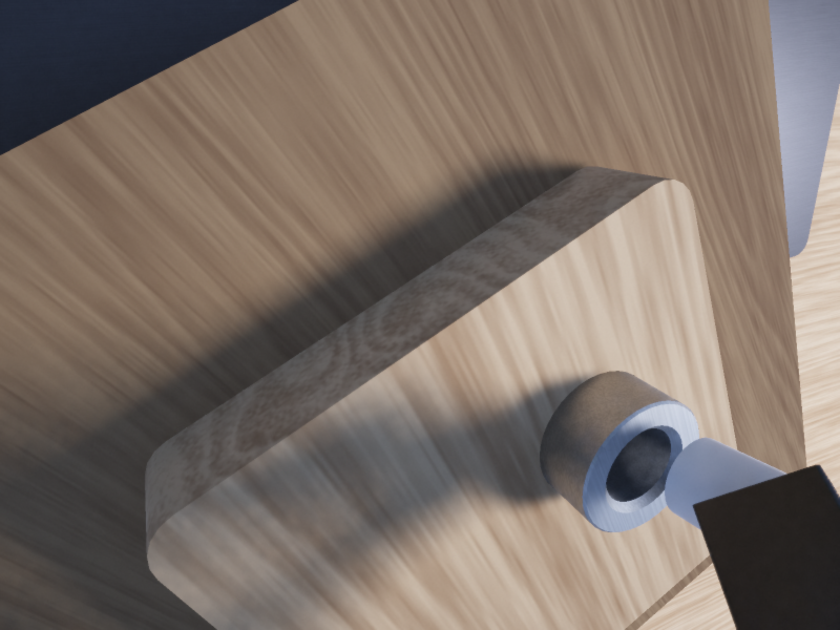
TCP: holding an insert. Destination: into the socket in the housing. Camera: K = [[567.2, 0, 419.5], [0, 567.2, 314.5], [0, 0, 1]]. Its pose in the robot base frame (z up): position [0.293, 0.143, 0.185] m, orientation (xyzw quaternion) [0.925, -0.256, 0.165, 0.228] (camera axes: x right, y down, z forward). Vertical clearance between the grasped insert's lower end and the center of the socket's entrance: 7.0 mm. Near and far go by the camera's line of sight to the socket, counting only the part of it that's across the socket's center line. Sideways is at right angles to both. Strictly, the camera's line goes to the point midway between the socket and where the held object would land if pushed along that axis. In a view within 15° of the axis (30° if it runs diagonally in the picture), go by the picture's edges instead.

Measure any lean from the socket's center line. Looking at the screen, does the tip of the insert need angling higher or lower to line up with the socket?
Higher
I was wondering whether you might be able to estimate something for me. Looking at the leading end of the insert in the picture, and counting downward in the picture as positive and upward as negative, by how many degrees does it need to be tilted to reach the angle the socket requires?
-6°
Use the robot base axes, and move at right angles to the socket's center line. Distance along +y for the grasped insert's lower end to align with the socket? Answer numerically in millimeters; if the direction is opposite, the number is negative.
-1.2
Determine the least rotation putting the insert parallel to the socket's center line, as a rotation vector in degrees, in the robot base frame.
[5, -5, 0]
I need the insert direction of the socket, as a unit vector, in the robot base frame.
[0.00, 0.00, -1.00]
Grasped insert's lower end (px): (694, 476)
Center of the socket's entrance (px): (644, 470)
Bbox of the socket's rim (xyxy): [611, 432, 676, 506]
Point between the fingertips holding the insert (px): (780, 518)
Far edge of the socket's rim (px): (664, 483)
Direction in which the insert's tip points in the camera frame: [-0.45, -0.23, 0.86]
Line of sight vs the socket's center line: 58°
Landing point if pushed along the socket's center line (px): (659, 452)
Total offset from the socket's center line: 3.8 mm
